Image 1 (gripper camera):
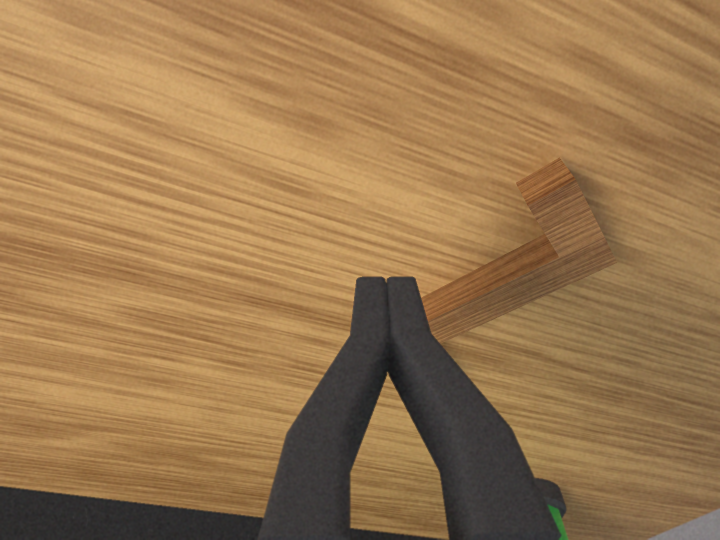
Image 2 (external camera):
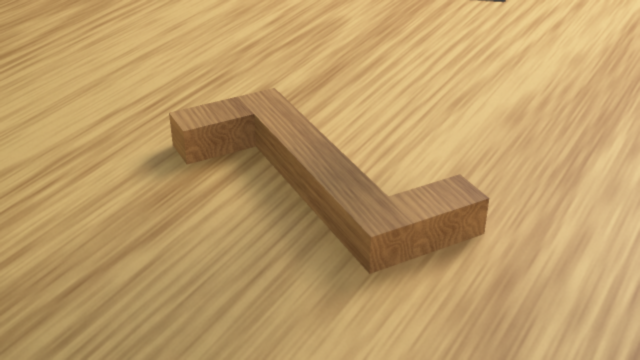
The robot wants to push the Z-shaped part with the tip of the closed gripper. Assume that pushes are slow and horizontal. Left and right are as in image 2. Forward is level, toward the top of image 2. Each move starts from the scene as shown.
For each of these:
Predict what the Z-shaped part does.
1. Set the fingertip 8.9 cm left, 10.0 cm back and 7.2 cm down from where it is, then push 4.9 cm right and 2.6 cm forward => It slides, and turns counterclockwise by about 25° (seen from above).
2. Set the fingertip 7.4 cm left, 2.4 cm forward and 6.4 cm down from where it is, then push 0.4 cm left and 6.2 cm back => It slides, and turns counterclockwise by about 20° (seen from above).
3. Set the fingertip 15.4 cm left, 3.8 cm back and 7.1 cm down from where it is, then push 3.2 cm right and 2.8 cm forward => It slides, and turns clockwise by about 20° (seen from above).
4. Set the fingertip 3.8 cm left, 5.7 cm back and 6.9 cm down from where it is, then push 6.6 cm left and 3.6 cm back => It slides, and turns clockwise by about 45° (seen from above).
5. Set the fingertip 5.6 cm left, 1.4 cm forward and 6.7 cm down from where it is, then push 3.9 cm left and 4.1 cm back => It slides, and turns counterclockwise by about 20° (seen from above).
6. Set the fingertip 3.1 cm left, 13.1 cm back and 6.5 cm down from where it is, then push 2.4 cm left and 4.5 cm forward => It slides along with almost no turn.
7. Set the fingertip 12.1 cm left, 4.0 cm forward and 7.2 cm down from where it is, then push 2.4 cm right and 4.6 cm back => It slides along with almost no turn.
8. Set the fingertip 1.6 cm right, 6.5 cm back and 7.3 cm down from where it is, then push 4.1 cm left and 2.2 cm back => It slides, and turns clockwise by about 20° (seen from above).
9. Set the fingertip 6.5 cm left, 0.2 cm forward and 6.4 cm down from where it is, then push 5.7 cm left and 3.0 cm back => It slides, and turns counterclockwise by about 35° (seen from above).
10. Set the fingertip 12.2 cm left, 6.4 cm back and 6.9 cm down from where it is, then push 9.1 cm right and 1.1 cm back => It slides, and turns counterclockwise by about 30° (seen from above).
